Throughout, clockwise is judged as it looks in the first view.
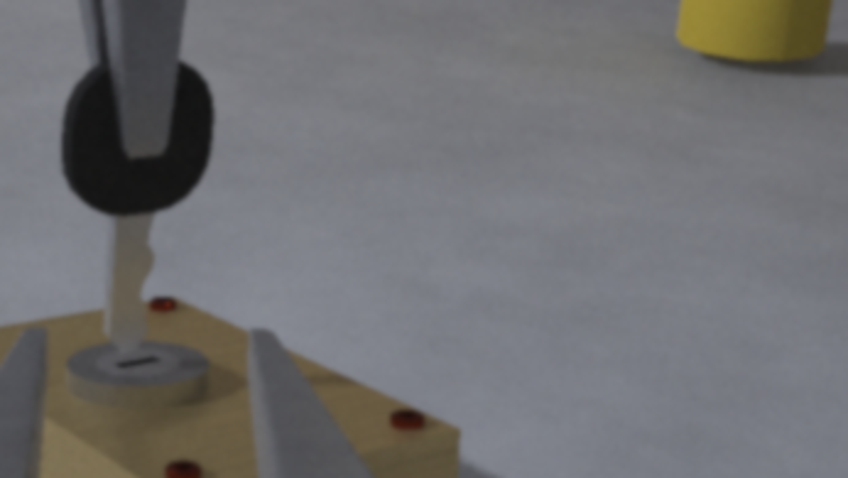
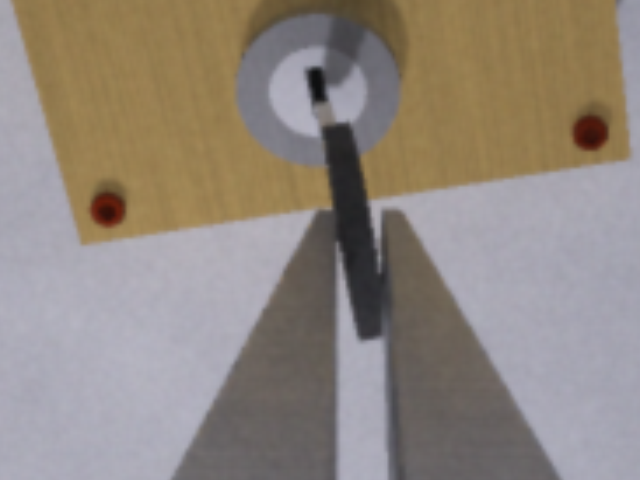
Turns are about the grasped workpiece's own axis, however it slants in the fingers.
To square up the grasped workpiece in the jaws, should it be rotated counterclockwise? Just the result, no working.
No
